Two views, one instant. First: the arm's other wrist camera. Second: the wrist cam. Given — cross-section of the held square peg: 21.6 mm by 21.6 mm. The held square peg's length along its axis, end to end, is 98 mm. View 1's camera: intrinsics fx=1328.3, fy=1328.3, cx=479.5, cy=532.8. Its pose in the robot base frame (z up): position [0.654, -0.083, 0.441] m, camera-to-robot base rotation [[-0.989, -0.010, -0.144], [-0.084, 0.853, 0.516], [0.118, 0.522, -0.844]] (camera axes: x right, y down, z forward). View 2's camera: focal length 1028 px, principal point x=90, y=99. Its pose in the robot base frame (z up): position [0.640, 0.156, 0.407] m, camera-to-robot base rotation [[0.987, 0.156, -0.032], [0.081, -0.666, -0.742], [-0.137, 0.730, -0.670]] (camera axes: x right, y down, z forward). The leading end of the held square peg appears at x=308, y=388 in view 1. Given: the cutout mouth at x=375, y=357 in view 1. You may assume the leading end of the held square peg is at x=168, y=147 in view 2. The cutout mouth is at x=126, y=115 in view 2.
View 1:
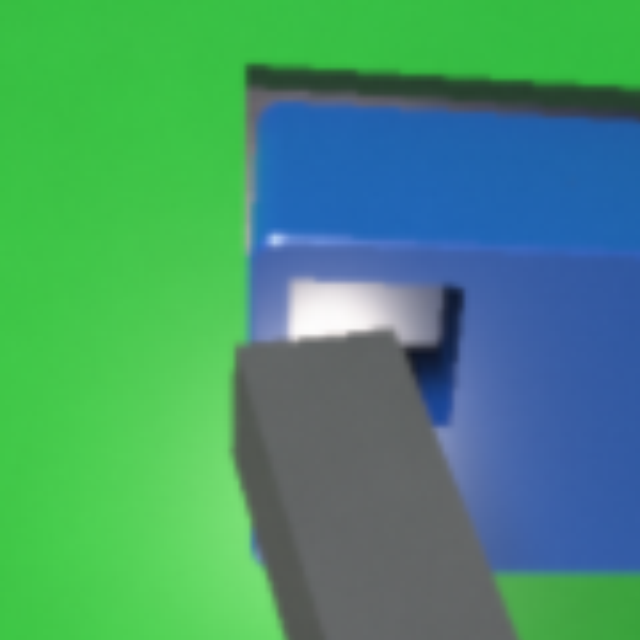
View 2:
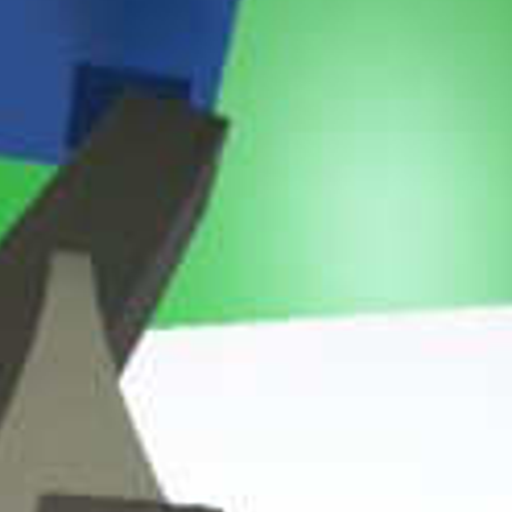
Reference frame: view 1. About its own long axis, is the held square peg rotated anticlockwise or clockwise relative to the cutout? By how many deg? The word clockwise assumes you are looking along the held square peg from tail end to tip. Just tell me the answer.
1° clockwise
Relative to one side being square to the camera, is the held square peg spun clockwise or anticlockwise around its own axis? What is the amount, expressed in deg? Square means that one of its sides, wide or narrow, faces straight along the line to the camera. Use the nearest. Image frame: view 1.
17° clockwise
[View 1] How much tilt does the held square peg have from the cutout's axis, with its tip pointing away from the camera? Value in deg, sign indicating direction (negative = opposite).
-15
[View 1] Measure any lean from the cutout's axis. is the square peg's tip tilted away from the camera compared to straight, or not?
no
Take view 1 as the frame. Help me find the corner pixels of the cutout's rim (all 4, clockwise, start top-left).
x=291, y=280, x=465, y=286, x=450, y=427, x=290, y=423
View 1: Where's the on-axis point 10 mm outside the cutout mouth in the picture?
x=378, y=396
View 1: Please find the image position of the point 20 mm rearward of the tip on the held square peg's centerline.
x=346, y=500
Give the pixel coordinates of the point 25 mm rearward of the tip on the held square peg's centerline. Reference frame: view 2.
x=131, y=205
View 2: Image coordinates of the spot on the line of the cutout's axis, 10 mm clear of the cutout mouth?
x=121, y=146
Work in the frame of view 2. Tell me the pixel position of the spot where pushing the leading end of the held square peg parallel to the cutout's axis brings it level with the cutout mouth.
x=171, y=121
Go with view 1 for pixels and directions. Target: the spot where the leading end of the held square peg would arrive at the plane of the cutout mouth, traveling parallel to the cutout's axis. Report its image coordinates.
x=308, y=356
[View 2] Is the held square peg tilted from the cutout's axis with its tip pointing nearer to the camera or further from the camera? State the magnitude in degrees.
14° further
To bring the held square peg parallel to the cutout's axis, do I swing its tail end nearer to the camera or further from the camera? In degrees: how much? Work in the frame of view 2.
14° further
